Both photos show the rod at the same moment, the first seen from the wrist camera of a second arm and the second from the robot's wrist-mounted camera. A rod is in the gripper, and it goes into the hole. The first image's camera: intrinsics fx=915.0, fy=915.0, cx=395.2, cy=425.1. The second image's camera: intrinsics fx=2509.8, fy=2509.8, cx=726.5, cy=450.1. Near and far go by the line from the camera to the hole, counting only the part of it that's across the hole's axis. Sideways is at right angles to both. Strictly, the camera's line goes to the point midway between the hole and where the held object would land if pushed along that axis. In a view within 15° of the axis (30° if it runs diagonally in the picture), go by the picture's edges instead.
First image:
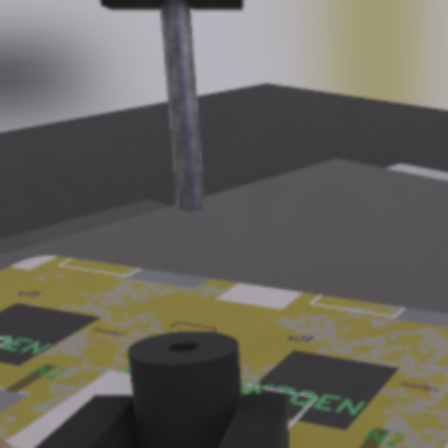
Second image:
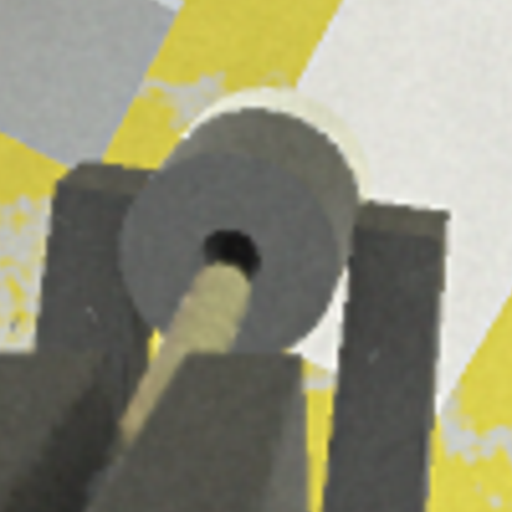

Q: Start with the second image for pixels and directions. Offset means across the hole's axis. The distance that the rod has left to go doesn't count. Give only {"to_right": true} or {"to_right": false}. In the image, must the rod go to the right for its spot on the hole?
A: {"to_right": false}
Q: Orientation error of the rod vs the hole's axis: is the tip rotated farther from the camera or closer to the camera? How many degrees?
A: Closer, 2°
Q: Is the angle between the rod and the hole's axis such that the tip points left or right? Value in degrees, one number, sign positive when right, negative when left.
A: -2
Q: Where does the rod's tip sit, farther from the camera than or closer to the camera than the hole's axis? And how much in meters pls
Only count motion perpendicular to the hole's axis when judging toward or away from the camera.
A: Closer, 0.0047 m
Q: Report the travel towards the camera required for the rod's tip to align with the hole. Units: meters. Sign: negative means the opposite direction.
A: -0.0047
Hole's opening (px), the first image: (183, 346)
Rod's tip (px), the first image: (191, 208)
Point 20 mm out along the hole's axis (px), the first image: (172, 230)
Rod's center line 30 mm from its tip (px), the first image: (175, 11)
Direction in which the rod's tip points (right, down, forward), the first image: [-0.01, 0.91, 0.42]
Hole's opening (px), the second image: (229, 259)
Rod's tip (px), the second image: (221, 292)
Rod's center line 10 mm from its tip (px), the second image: (200, 336)
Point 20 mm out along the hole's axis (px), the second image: (189, 327)
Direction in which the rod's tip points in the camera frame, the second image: [-0.04, -0.38, 0.93]
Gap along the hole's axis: 0.0229 m
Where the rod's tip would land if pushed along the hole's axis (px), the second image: (263, 218)
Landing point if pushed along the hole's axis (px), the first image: (202, 339)
